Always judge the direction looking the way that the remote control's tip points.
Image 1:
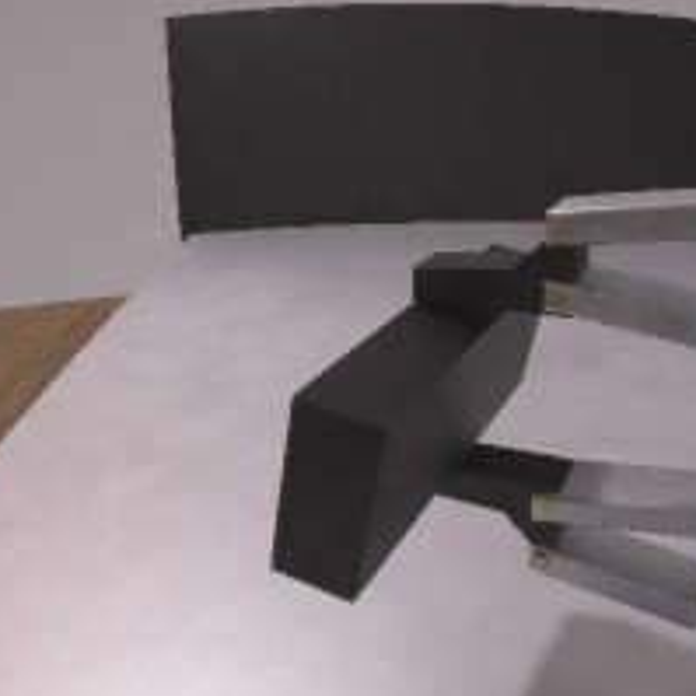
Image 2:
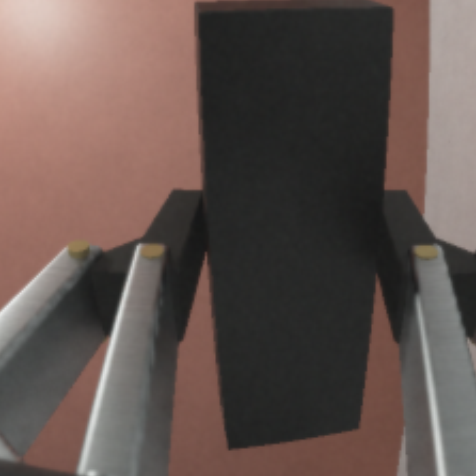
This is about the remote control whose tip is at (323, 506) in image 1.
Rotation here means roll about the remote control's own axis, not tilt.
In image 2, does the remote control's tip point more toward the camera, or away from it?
away
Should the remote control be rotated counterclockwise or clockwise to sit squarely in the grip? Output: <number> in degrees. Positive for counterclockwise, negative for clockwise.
-12
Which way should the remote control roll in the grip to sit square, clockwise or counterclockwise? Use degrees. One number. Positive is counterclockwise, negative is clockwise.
-12
